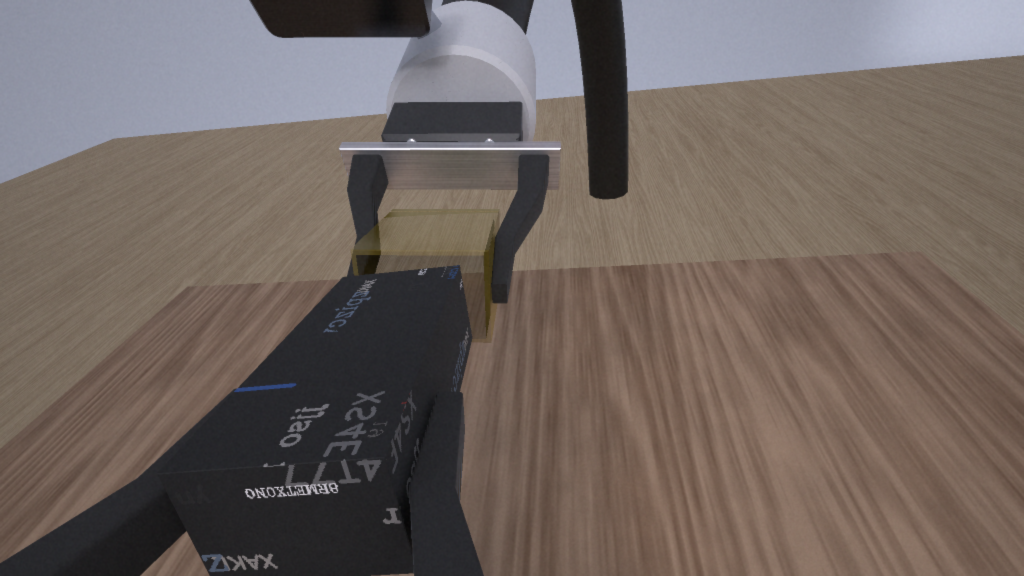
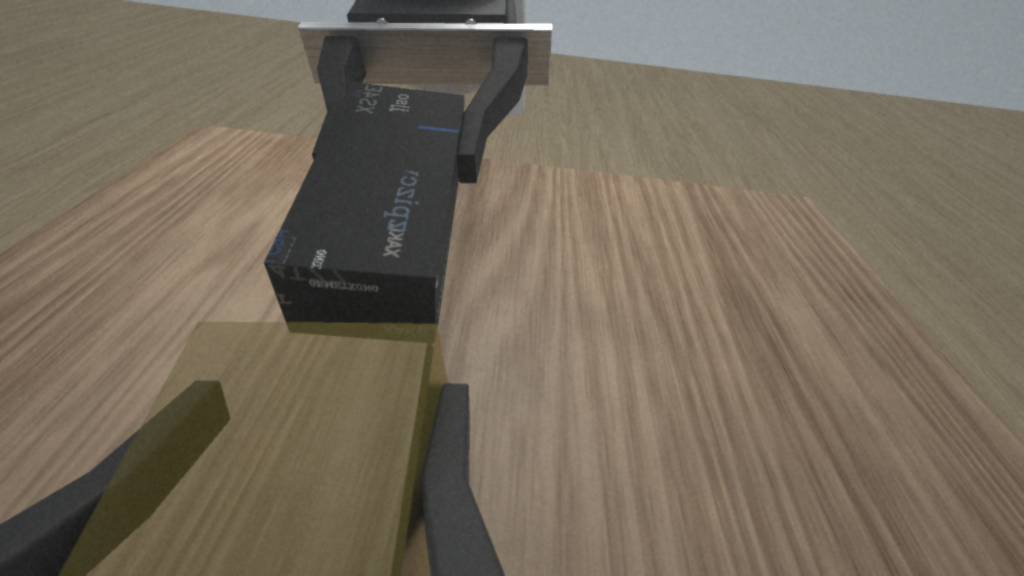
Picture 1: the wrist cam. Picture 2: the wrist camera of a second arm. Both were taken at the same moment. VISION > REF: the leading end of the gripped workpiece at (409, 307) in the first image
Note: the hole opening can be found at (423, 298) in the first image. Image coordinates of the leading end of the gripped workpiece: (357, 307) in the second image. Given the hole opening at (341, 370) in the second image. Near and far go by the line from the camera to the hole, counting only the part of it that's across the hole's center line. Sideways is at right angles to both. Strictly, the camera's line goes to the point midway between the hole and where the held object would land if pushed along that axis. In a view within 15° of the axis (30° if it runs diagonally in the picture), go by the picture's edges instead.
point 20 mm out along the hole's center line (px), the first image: (409, 326)
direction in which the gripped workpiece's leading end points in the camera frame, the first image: [0.03, -0.39, 0.92]
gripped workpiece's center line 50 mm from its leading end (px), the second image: (395, 175)
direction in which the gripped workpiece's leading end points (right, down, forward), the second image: [-0.01, 0.75, -0.67]
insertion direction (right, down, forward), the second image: [-0.01, 0.75, -0.67]
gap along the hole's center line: 0.0144 m
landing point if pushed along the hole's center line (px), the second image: (341, 361)
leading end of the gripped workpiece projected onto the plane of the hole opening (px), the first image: (419, 289)
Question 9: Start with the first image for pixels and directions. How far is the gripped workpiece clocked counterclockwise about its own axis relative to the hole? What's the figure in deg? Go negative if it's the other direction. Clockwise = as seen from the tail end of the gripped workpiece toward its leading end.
7
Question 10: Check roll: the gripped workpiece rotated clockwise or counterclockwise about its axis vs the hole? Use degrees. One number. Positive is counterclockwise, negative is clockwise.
7
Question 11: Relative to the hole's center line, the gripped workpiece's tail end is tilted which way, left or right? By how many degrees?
0°
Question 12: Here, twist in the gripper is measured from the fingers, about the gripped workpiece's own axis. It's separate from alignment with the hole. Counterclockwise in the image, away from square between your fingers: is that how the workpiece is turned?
Yes
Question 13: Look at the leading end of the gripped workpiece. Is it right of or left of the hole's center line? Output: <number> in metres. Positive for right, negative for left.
-0.0024
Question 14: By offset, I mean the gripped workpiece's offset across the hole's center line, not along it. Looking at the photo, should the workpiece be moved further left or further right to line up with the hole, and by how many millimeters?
Further right, 2.4 mm
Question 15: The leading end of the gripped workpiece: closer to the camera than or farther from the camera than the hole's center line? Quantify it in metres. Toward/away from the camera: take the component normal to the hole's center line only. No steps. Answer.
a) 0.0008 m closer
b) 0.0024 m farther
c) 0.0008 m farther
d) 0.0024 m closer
d
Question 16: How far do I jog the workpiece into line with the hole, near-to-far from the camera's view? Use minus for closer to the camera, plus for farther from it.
+2.4 mm
